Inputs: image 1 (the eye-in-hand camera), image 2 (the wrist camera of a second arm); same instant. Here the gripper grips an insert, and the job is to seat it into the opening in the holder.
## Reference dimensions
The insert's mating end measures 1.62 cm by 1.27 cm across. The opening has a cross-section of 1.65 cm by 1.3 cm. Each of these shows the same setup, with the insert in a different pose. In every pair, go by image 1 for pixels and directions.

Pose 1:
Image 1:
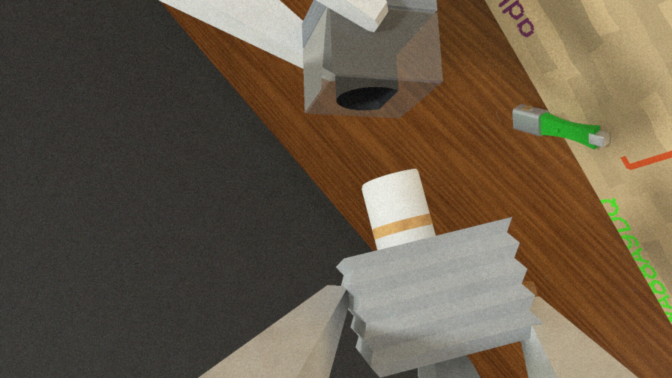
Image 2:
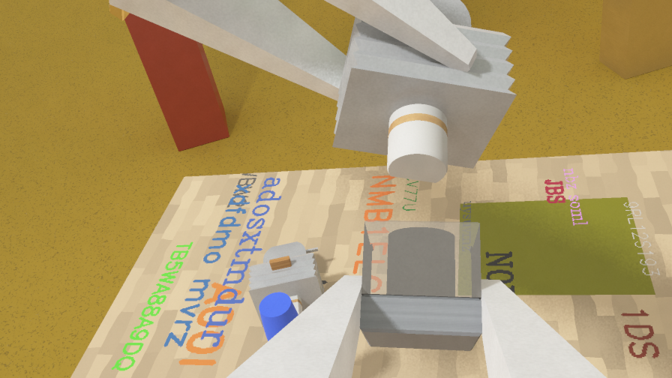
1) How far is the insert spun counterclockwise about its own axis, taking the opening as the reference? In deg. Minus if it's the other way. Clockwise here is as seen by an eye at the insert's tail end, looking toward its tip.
14
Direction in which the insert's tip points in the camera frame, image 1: [-0.24, -0.96, 0.15]
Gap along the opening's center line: 20 mm

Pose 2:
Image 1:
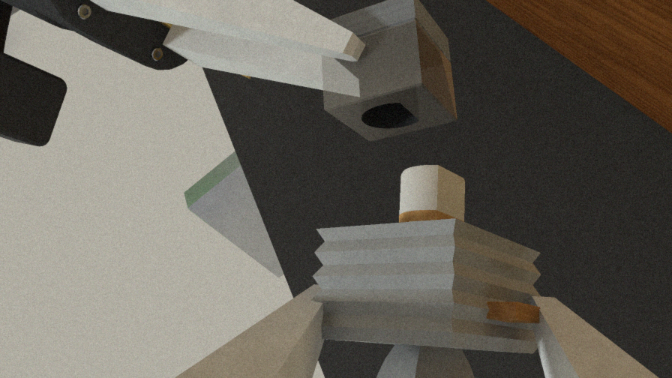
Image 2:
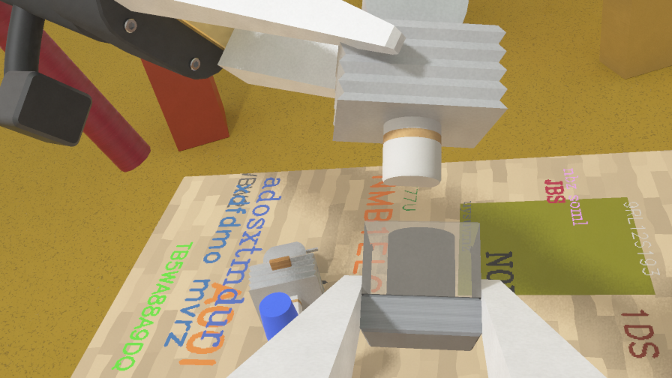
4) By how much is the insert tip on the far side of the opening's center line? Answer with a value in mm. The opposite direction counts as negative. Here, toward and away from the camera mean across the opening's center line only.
-6
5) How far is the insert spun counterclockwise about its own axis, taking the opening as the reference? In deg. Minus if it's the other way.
10
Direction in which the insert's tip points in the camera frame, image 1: [0.07, -0.97, 0.24]
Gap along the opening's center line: 19 mm

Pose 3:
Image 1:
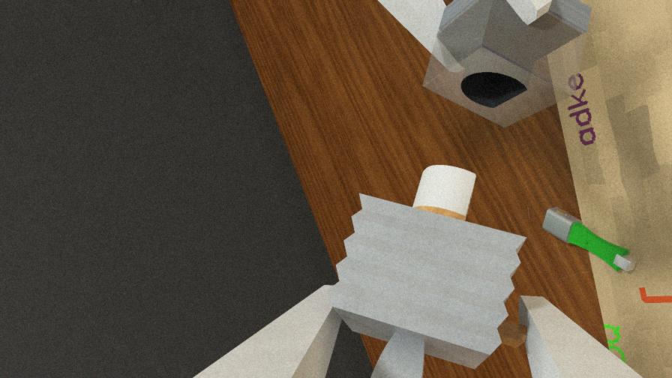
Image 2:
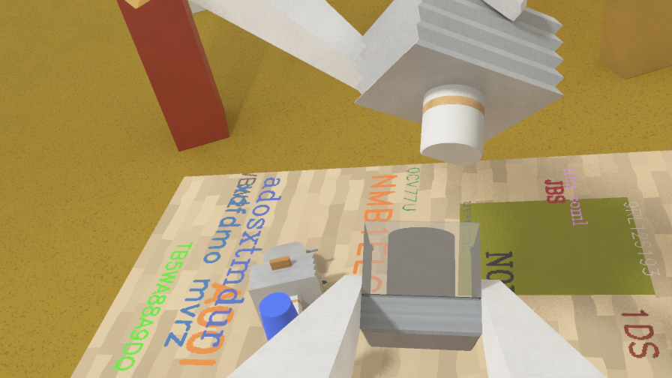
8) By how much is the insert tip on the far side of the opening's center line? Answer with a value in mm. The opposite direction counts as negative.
6
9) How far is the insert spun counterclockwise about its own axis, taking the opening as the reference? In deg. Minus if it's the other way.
30
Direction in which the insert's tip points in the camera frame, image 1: [0.31, -0.91, 0.28]
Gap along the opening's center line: 22 mm

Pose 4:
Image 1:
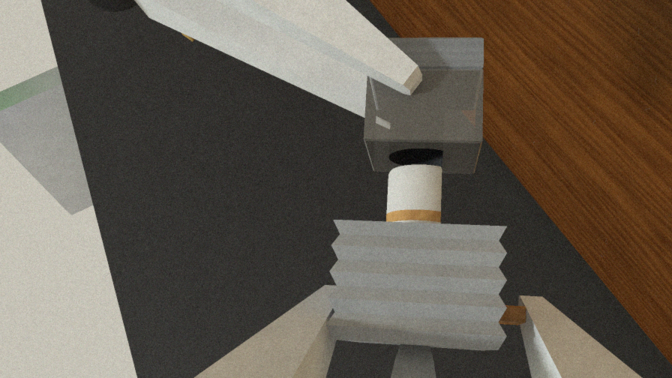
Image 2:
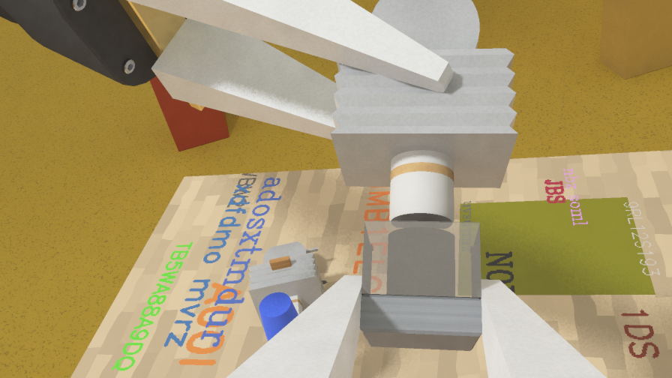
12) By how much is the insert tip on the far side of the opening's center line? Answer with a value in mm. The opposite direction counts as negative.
0
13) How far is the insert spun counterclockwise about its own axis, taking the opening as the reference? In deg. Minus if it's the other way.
0
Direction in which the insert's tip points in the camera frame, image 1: [0.07, -0.97, 0.24]
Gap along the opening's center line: 4 mm

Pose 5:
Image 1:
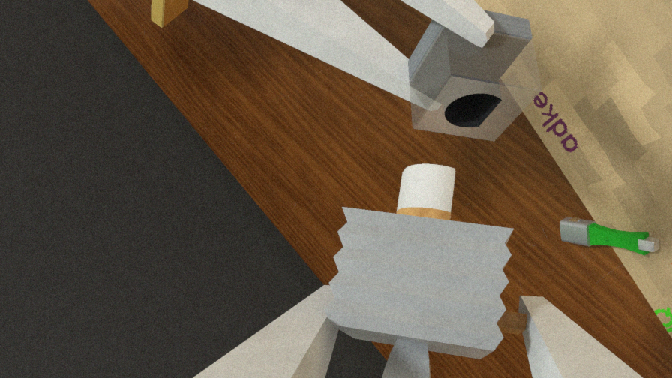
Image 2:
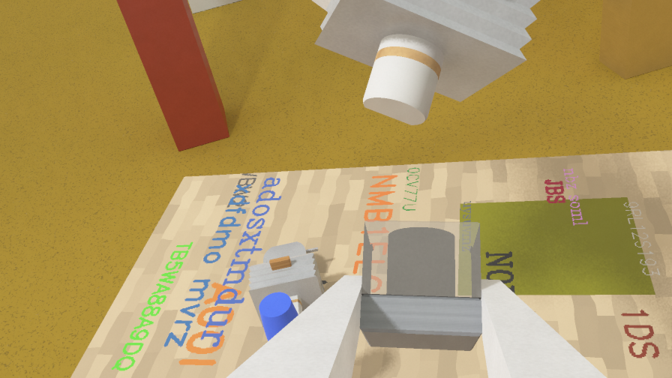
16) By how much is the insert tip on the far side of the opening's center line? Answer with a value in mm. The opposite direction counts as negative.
-14
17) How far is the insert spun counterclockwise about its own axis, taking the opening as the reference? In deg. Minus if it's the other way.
23
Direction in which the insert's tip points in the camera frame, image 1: [0.17, -0.95, 0.27]
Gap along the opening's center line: 26 mm
